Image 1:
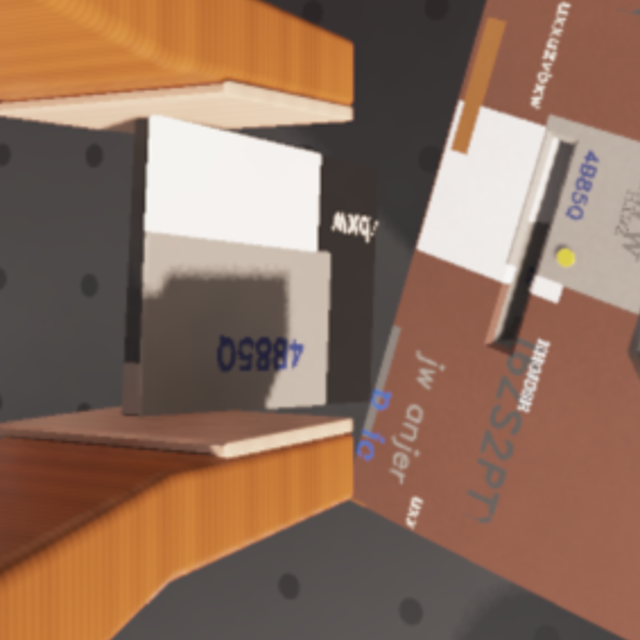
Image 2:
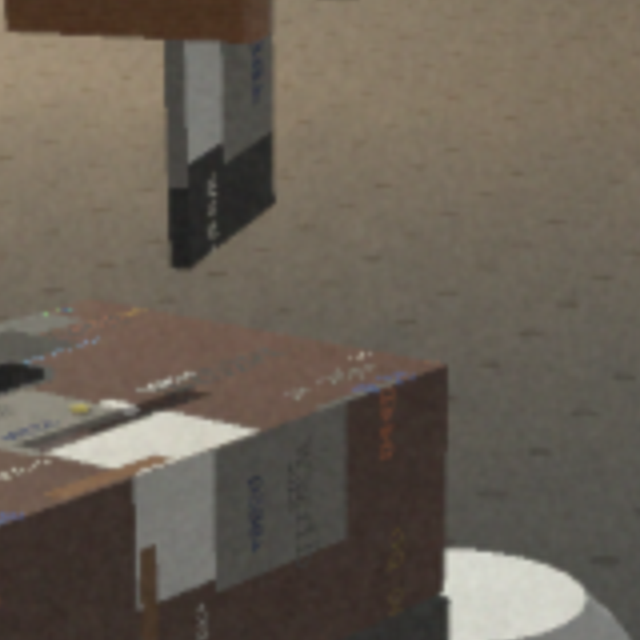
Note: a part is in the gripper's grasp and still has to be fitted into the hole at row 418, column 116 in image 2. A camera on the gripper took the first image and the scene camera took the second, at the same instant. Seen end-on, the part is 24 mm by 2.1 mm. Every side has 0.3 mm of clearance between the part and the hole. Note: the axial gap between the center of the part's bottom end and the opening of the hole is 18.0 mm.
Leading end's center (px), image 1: (366, 284)
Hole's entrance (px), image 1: (530, 244)
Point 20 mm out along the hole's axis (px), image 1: (441, 240)
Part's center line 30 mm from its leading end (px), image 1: (154, 266)
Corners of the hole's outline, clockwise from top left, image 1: (551, 137), (572, 143), (509, 349), (490, 342)
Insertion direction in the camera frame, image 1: [0.44, 0.00, 0.90]
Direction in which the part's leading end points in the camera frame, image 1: [0.45, 0.06, 0.89]
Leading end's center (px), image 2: (224, 236)
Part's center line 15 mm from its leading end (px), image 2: (221, 82)
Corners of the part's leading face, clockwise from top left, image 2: (169, 269), (255, 204), (275, 206), (190, 270)
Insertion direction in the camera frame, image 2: [0.00, 0.93, 0.37]
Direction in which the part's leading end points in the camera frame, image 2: [0.01, 0.90, 0.43]
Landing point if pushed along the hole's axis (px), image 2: (227, 416)
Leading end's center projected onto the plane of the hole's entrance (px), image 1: (453, 282)
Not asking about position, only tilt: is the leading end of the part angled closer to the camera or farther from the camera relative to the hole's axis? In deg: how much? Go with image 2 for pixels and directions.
Farther, 4°
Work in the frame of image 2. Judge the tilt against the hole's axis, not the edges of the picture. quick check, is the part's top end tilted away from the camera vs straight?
no
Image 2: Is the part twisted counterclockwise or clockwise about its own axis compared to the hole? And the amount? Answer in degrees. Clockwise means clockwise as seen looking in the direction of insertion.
Counterclockwise, 19°
